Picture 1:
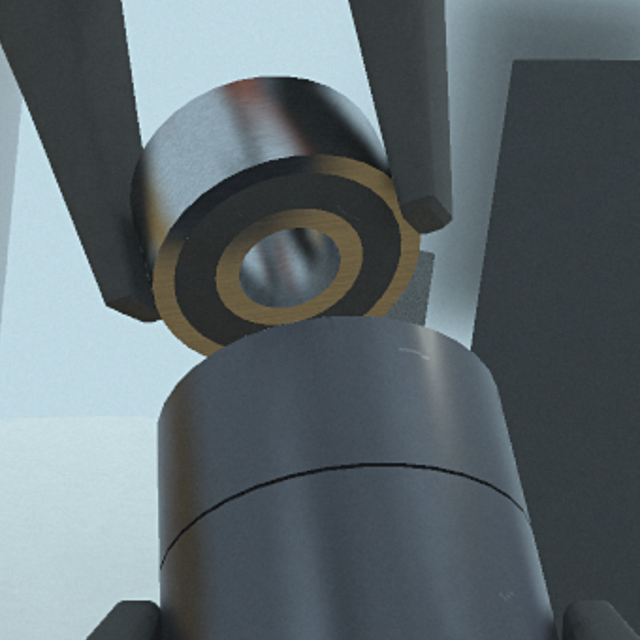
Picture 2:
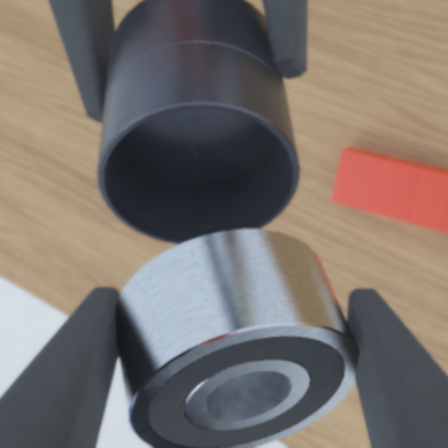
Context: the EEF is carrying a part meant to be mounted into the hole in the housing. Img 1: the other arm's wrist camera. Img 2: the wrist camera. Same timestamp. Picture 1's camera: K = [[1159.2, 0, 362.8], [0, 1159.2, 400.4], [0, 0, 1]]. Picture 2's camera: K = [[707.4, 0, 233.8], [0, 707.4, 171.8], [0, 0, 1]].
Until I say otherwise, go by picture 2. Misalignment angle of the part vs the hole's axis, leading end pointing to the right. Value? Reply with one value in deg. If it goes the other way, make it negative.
-10.5
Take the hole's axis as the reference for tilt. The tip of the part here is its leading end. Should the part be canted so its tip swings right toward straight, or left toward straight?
Right
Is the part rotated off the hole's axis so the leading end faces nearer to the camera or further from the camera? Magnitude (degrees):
Further, 0.6°
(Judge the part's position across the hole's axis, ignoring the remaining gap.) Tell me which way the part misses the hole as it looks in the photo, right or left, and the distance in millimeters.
Right, 3 millimeters
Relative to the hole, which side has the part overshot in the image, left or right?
Right
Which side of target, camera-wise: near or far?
Far.
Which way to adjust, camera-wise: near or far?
Near.
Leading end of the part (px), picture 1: (290, 269)
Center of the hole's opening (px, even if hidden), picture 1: (329, 427)
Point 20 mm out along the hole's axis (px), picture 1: (311, 290)
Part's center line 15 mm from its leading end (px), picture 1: (260, 193)
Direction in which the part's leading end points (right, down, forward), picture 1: [0.29, 0.72, -0.62]
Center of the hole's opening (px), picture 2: (199, 182)
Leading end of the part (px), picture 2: (221, 303)
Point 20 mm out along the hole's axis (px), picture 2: (203, 271)
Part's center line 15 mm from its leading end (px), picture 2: (246, 389)
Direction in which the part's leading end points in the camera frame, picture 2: [-0.24, -0.67, 0.70]
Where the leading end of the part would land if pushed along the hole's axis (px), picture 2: (214, 185)
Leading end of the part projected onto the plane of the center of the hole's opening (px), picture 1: (310, 440)
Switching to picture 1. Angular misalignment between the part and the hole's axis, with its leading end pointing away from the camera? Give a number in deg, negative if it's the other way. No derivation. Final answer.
-2.9
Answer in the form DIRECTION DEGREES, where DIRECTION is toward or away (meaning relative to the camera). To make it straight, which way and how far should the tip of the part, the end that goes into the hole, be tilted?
away 2.9
